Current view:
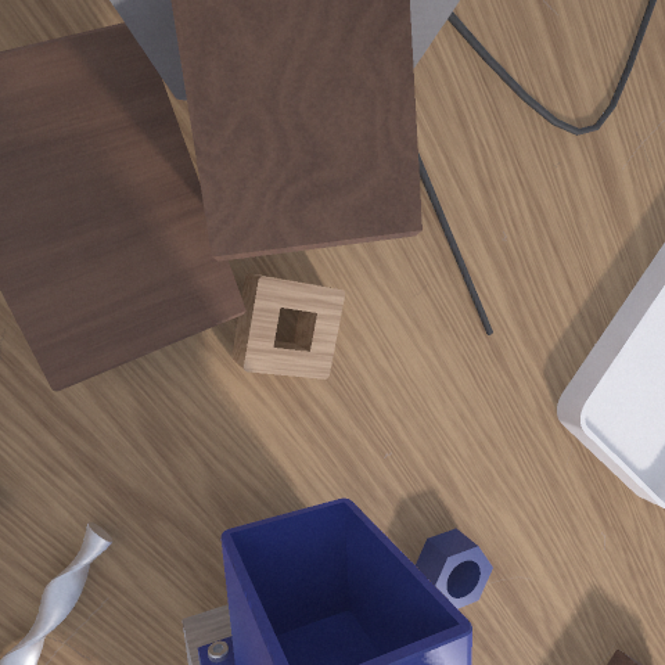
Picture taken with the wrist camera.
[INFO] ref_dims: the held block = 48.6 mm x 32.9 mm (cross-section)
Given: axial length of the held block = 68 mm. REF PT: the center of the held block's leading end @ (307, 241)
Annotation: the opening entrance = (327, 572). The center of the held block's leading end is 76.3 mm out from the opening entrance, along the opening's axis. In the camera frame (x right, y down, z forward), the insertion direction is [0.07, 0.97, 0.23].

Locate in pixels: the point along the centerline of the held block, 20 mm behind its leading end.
(296, 137)
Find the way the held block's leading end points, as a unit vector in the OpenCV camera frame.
[0.12, 0.96, 0.24]
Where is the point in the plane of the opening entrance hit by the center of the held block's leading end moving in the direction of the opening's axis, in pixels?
(326, 567)
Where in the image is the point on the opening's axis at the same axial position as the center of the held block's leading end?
(308, 242)
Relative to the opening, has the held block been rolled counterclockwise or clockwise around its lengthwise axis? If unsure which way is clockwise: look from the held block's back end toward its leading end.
clockwise
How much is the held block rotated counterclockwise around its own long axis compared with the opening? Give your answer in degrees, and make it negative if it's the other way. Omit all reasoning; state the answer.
-20
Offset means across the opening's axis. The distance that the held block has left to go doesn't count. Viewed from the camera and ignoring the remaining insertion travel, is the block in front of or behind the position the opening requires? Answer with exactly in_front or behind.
behind
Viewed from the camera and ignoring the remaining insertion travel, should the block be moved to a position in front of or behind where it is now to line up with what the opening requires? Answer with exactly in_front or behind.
in_front
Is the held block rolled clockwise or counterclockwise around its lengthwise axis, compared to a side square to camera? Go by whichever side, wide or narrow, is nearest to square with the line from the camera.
counterclockwise
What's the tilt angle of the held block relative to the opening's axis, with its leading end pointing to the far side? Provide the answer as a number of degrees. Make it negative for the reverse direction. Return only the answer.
1
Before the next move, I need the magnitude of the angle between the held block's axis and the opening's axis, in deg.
3°
